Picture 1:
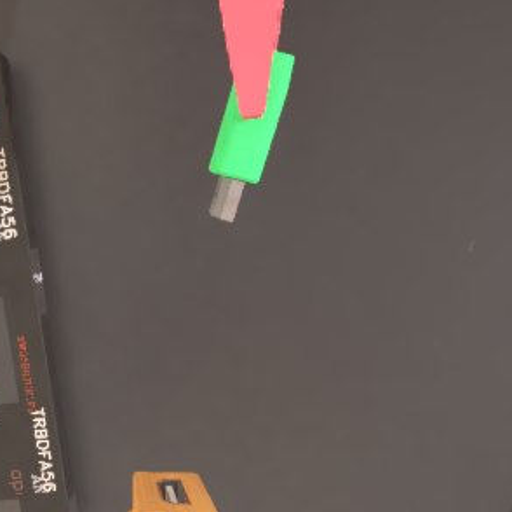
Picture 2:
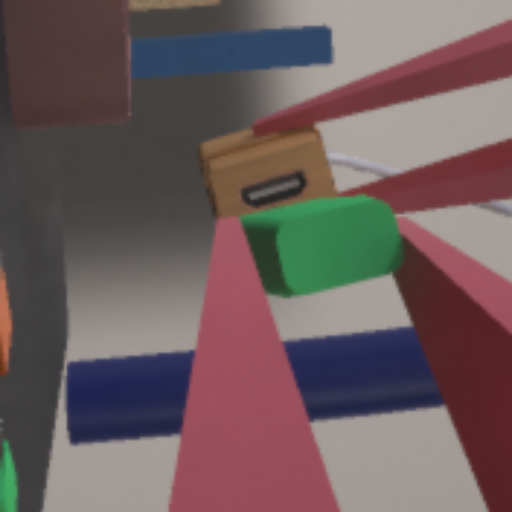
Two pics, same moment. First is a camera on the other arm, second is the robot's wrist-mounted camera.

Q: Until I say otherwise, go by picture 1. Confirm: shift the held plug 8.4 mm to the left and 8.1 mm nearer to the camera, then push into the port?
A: Not yet. Swing the held plug's rear end 14.3° to the left and 10.7° further from the camera, pivoting on its tip. Roll it 5.9° anticlockwise, as seen from its rear end. Then make that move, and slide it straight in.
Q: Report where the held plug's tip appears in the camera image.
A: [219, 216]
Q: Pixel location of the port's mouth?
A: [172, 491]
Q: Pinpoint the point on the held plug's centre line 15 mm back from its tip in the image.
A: [240, 148]
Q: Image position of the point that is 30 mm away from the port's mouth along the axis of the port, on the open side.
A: [176, 360]
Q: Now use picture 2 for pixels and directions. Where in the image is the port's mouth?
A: [274, 190]
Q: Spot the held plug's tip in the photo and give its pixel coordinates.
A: [268, 241]
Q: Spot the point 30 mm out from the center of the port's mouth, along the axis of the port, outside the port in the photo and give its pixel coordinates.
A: [295, 230]
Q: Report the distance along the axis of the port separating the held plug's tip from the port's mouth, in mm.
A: 61.8
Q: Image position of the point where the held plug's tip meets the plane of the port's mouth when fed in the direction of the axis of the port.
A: [233, 155]
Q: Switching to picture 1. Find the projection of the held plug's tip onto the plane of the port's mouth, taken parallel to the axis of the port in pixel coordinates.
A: [209, 481]
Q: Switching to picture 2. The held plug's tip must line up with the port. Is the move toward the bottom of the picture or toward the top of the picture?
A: Down
